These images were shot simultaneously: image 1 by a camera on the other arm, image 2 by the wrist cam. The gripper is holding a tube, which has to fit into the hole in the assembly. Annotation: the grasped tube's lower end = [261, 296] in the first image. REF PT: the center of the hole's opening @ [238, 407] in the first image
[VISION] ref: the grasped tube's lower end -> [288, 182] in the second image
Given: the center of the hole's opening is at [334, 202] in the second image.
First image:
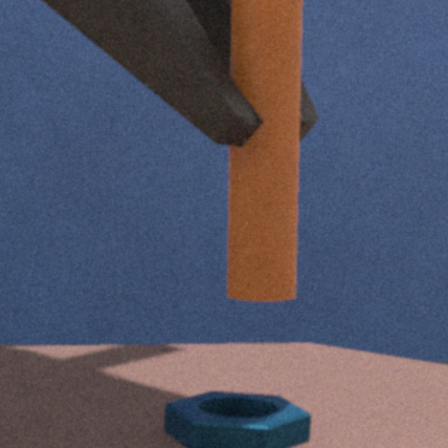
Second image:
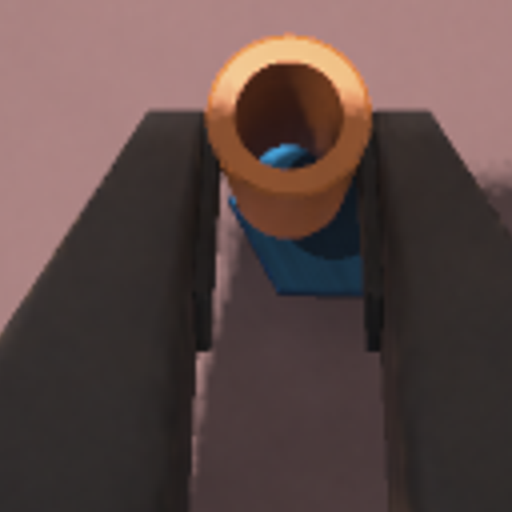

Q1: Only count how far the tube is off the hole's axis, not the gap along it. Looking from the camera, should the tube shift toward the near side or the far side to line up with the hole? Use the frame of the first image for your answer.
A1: Near side
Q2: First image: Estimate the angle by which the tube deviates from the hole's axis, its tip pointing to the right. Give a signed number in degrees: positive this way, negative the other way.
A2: 2
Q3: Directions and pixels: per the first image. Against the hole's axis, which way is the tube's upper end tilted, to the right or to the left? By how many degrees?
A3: left, 2°
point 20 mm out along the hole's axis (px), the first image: [245, 273]
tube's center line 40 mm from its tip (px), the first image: [266, 22]
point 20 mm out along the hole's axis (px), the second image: [341, 174]
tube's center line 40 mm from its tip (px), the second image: [288, 126]
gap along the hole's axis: 16.1 mm
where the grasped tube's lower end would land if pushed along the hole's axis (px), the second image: [288, 204]
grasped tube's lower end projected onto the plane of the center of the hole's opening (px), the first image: [255, 401]
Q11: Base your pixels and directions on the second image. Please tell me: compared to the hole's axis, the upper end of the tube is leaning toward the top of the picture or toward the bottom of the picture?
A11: down
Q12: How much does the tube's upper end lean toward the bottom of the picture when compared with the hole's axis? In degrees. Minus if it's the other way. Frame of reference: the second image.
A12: 3
